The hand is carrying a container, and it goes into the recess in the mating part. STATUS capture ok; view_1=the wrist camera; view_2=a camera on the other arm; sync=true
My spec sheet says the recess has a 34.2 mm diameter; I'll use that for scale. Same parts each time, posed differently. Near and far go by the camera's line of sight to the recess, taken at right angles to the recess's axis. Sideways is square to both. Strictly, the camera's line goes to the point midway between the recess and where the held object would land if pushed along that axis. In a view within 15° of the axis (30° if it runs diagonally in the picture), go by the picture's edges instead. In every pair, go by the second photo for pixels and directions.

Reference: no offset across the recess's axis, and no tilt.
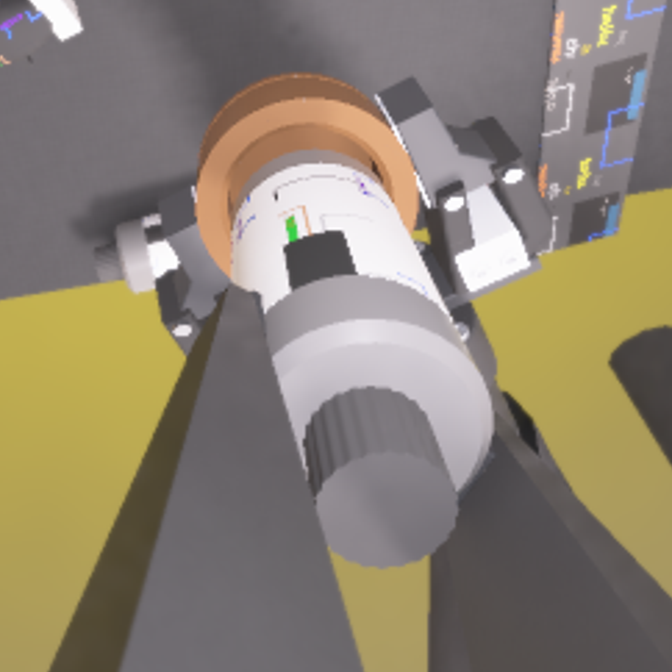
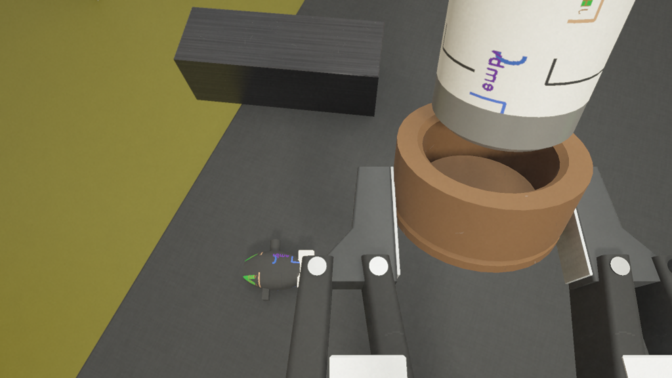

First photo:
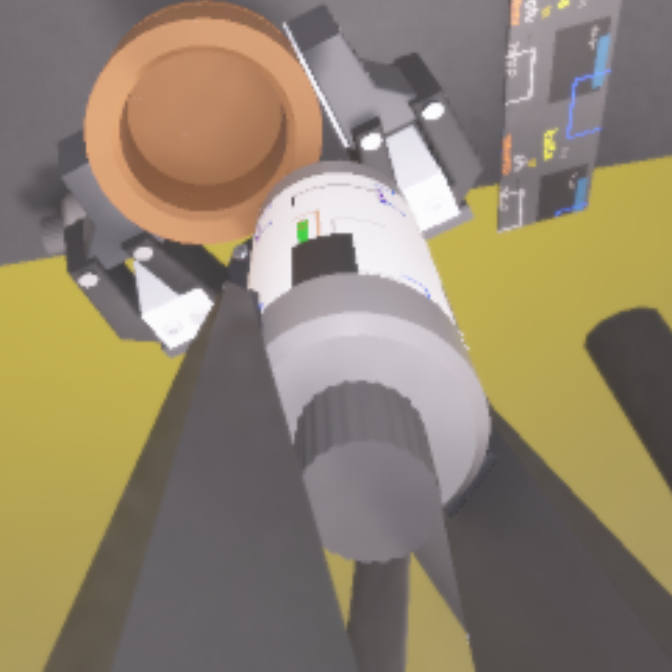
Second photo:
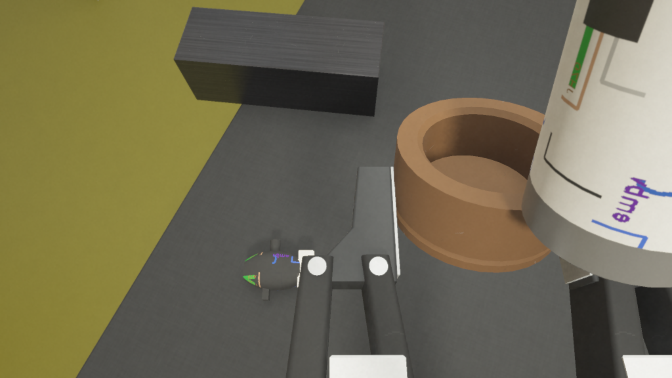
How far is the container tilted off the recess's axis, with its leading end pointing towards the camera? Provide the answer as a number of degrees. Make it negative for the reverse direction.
+2.1
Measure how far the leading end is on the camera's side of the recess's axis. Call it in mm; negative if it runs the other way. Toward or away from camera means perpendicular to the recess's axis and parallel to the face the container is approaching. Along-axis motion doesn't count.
+18
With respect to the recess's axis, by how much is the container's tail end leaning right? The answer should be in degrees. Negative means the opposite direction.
-5.3

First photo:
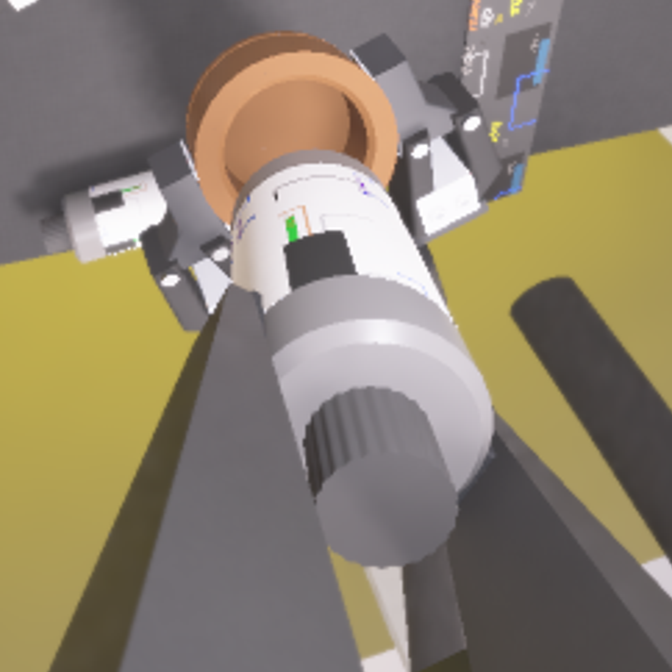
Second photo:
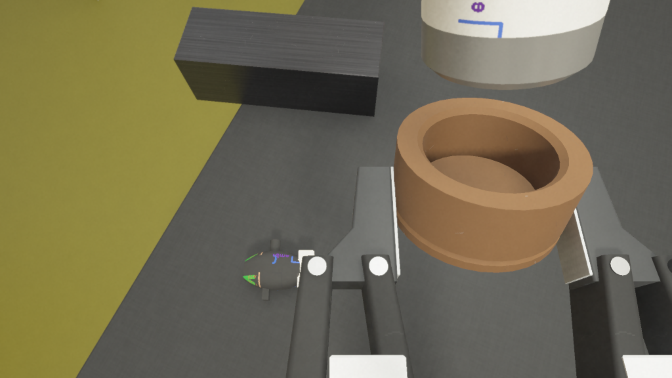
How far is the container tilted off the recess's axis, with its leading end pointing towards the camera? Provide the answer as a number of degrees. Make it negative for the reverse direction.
+1.5
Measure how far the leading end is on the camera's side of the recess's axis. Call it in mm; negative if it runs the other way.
+6
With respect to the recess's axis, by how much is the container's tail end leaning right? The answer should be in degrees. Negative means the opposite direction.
-7.5

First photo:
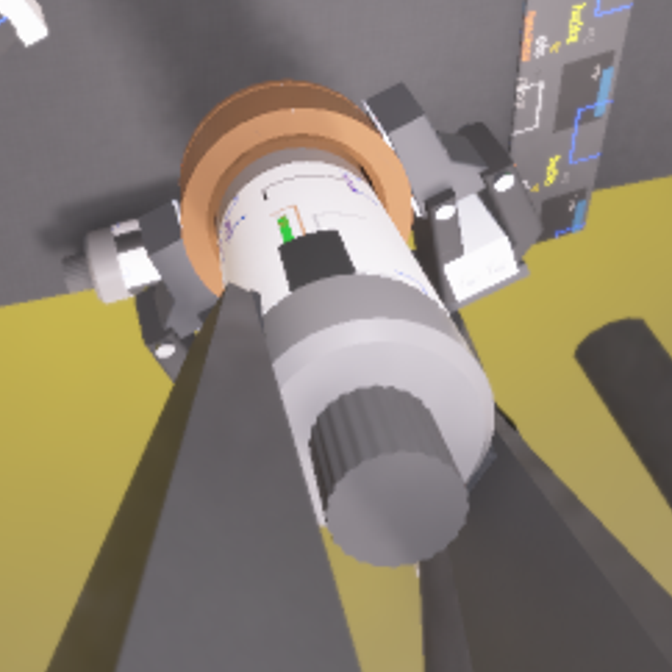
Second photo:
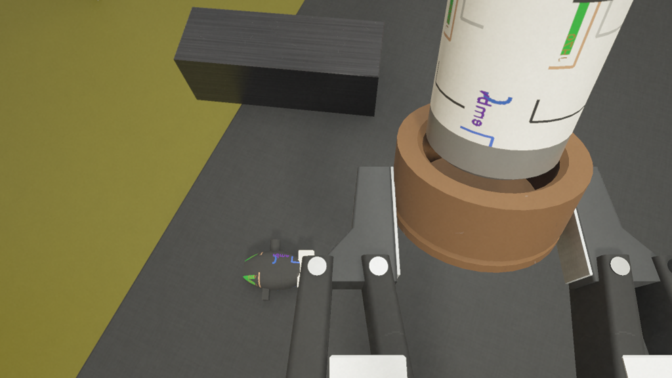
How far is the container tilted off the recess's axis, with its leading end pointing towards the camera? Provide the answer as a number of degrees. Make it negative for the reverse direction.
0.0
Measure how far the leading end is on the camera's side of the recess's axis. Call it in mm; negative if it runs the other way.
0
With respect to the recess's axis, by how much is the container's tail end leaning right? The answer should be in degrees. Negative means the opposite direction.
0.0
